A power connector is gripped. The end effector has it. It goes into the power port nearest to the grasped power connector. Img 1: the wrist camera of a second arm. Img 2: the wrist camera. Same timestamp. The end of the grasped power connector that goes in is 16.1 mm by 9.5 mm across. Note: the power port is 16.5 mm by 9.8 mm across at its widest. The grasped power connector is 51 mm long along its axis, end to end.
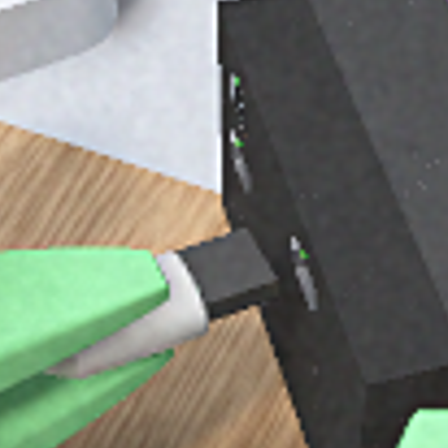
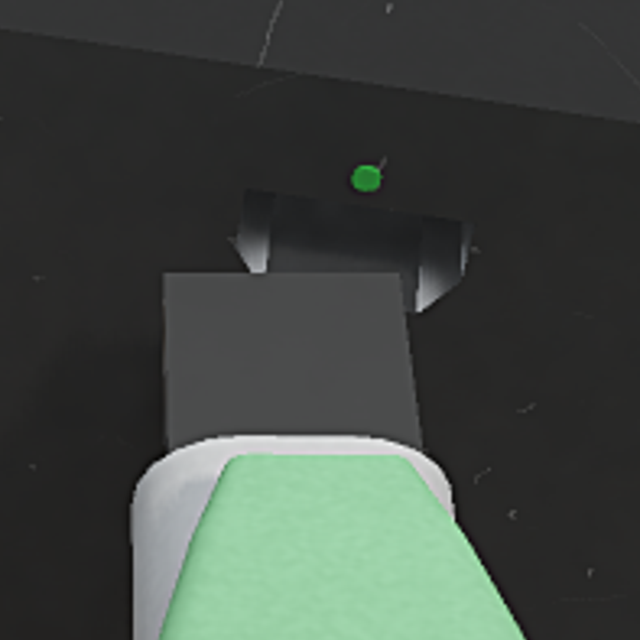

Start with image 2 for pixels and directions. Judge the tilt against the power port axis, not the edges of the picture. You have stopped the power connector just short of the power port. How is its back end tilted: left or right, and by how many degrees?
Right, 8°

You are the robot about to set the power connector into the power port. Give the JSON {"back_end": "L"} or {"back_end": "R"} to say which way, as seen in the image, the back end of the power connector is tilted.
{"back_end": "R"}

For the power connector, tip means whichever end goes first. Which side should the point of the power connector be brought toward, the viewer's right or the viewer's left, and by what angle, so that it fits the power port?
The viewer's right, 8°

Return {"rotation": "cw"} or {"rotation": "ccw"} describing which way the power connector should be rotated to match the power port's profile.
{"rotation": "cw"}

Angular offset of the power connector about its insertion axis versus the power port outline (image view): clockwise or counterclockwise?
counterclockwise

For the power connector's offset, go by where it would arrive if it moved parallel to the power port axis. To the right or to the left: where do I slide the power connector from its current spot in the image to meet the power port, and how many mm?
To the right, 4.6 mm

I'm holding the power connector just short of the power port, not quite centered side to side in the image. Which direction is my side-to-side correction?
Rightward.

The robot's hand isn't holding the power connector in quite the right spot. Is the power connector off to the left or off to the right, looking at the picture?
It's off to the left.
